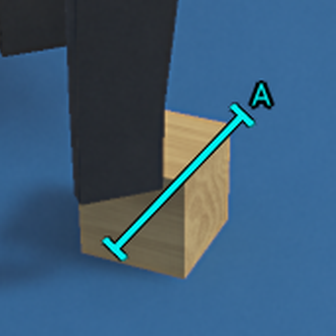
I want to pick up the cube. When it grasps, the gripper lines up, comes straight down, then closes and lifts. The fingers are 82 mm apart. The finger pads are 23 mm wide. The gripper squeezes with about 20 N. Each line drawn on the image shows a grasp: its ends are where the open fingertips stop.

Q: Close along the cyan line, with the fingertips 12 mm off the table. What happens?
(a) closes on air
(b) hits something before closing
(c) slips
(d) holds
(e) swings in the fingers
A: d
